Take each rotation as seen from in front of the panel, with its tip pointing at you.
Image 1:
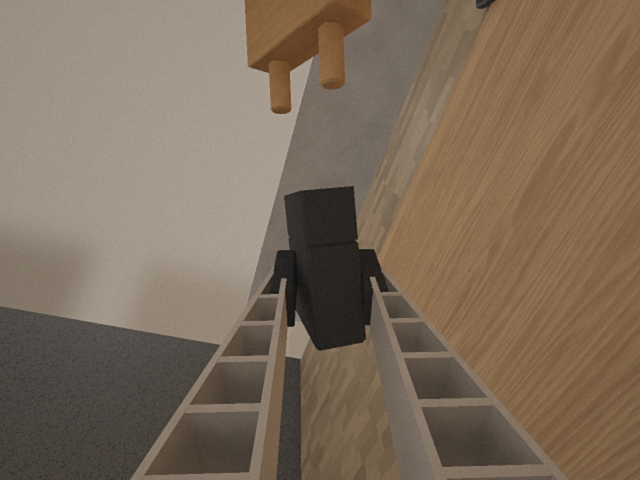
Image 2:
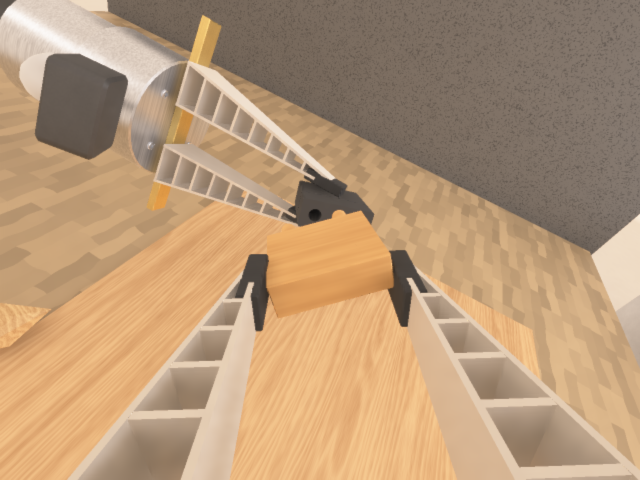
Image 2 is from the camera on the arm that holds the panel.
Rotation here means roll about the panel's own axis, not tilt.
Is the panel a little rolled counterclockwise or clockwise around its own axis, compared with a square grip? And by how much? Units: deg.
Clockwise, 12.0 degrees
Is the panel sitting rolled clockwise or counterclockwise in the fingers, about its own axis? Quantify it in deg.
Clockwise, 12.0 degrees
